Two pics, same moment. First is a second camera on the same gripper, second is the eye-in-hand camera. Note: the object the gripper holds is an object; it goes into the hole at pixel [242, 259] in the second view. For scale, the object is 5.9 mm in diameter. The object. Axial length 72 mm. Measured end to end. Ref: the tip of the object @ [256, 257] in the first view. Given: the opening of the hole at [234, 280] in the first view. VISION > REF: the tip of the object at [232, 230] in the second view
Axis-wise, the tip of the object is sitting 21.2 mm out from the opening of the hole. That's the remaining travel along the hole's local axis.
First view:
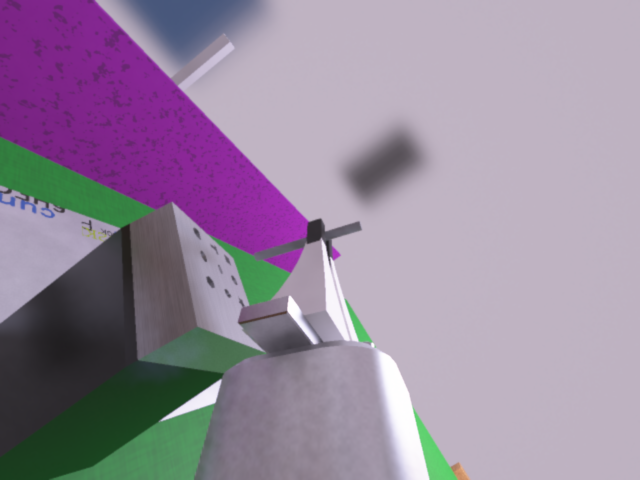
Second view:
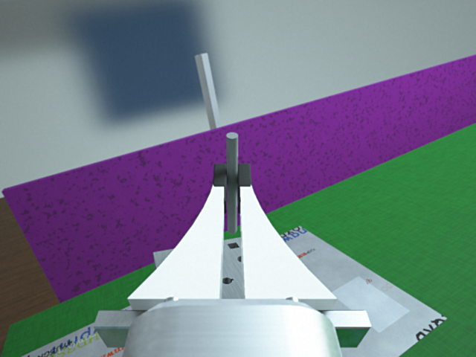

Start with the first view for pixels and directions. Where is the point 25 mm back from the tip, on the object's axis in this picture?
[290, 246]

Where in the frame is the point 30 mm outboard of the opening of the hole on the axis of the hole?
[273, 258]

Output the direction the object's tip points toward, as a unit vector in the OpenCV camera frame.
[-0.93, 0.28, 0.23]

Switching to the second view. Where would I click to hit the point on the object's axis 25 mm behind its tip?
[232, 203]

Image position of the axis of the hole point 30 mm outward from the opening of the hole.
[243, 218]

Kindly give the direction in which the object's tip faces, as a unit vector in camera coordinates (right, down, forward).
[0.00, 0.77, 0.64]

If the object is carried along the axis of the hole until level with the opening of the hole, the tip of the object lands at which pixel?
[231, 258]

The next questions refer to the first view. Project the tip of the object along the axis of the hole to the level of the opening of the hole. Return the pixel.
[228, 272]

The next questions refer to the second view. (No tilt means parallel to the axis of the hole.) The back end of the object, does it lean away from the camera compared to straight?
No

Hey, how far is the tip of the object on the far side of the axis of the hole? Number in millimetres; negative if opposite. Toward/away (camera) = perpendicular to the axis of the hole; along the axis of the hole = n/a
0

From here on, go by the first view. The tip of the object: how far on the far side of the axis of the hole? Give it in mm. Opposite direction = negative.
-4
